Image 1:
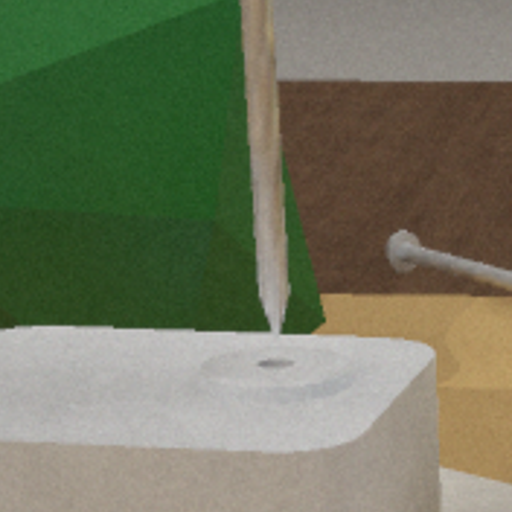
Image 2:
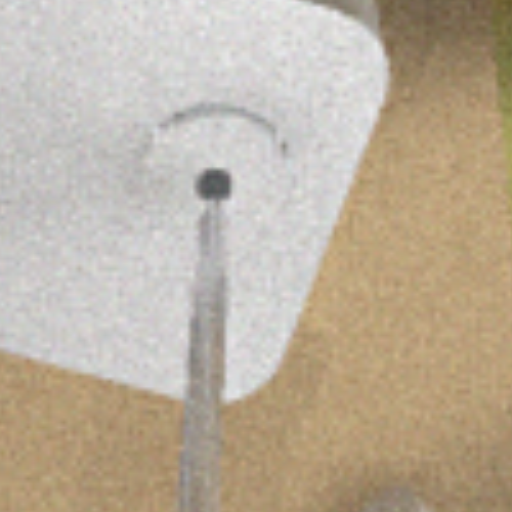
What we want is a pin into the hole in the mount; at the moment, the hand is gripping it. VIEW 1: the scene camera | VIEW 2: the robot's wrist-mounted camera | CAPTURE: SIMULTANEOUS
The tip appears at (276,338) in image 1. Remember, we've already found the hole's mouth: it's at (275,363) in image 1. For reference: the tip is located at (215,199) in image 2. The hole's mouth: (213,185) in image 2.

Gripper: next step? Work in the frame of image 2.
It's lined up and straight, so slide it straight in.
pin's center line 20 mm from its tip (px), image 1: (264,135)
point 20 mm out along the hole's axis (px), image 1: (263,162)
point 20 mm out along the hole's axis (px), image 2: (207,294)
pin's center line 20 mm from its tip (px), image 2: (209,311)
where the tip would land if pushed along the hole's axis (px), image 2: (216,186)
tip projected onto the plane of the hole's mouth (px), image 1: (278,363)
